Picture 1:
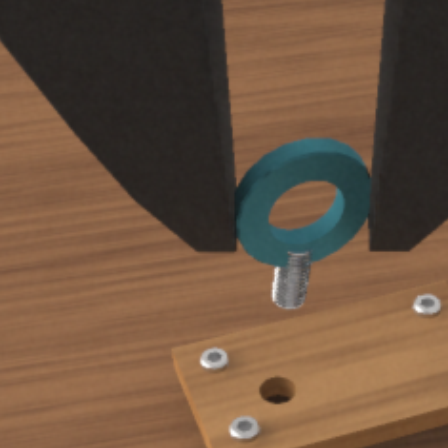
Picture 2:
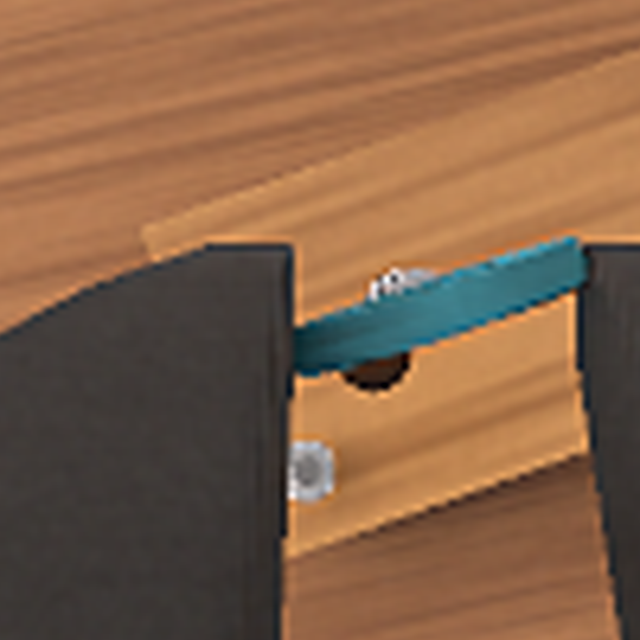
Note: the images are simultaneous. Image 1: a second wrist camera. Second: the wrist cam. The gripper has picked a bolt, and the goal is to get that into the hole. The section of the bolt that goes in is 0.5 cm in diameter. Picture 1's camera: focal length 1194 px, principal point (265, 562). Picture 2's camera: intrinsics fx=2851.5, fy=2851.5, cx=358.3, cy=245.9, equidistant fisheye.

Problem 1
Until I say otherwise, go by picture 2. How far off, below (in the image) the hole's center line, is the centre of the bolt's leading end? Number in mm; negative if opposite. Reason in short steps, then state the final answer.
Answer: Tip at (400, 308), hole at (372, 352)
Gap along the axis ≈ 16.3 mm
Pushed straight in, it lands at (397, 318)
Its miss has a component of 34.8 px toward the top of the picture
Scale that way ≈ 13.67 px/mm
Offset = 34.8 / 13.67 = 2.5 mm
Final answer: -2.5

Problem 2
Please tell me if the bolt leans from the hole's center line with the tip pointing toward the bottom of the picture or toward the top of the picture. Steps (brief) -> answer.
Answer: Tip at (400, 308)
20 mm back along its center line: (445, 307)
If it were straight, that would be at (405, 293)
The difference has a component of 13.6 px toward the bottom of the picture
At about 16.53 px/mm, that's 13.6 / 16.53 = 0.8 mm
Its rear end leans asin(0.8 / 20) = 2° that way, so its tip points toward the top of the picture
Final answer: up

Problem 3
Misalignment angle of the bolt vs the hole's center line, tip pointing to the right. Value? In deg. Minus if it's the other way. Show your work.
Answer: Tip at (400, 308)
20 mm back along its center line: (445, 307)
If it were straight, that would be at (405, 293)
The difference has a component of 40.2 px to the right
At about 16.55 px/mm, that's 40.2 / 16.55 = 2.4 mm
Its rear end leans asin(2.4 / 20) = 7° that way, so its tip points to the left
Final answer: -7

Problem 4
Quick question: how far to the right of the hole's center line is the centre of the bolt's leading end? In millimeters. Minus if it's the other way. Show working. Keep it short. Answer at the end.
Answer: Tip at (400, 308), hole at (372, 352)
Gap along the axis ≈ 16.3 mm
Pushed straight in, it lands at (397, 318)
Its miss has a component of 24.2 px to the right
Scale that way ≈ 13.68 px/mm
Offset = 24.2 / 13.68 = 1.8 mm
Final answer: +1.8
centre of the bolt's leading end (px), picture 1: (288, 298)
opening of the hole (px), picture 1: (277, 390)
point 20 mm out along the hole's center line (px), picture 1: (275, 290)
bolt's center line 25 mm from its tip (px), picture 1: (310, 154)
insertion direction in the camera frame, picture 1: [0.02, 0.58, 0.81]
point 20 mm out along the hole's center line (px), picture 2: (374, 344)
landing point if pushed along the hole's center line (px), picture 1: (289, 378)
